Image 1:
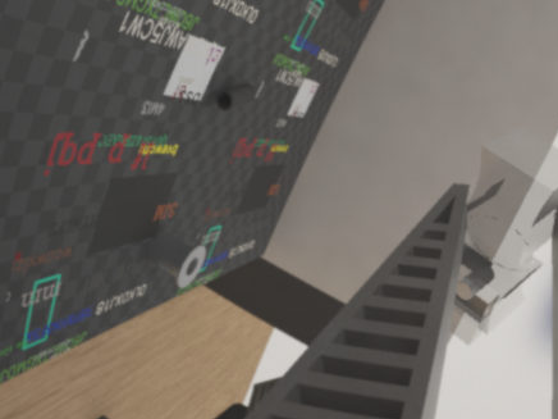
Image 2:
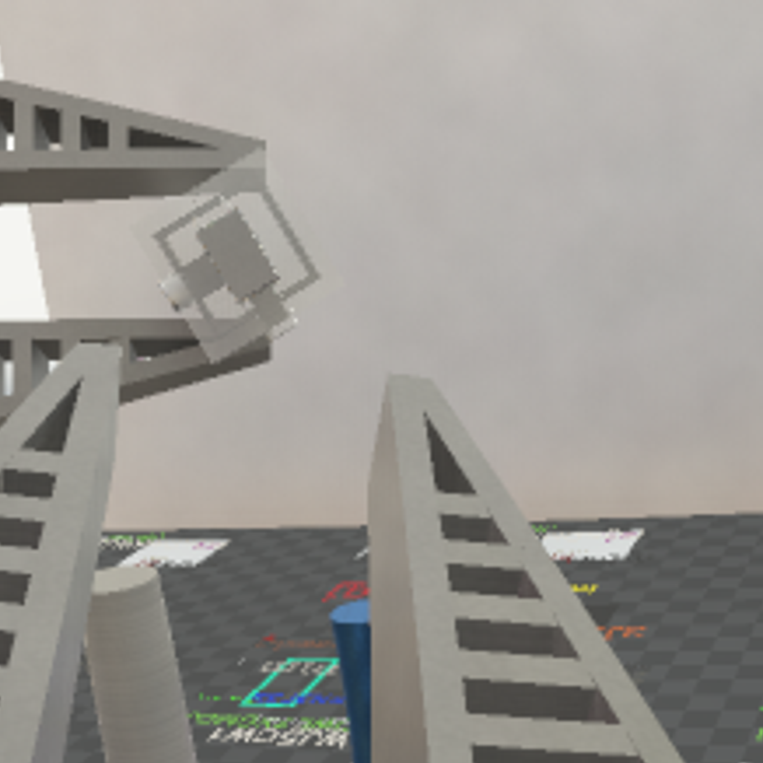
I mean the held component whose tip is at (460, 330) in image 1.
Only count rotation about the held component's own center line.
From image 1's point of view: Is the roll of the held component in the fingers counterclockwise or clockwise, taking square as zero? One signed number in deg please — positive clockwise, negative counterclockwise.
30

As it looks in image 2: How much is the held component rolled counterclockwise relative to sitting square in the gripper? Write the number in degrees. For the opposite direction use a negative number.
30
